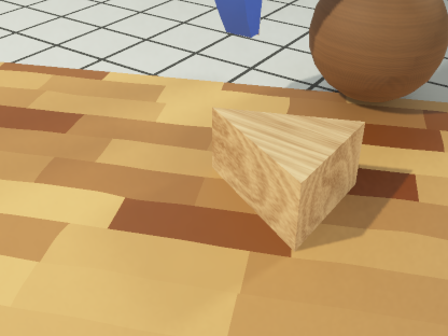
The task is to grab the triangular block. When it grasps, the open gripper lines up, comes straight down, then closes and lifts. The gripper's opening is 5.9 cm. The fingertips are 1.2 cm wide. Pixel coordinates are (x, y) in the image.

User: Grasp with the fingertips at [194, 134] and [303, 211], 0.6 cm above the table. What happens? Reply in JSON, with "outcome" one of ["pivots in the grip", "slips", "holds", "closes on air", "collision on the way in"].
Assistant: {"outcome": "collision on the way in"}
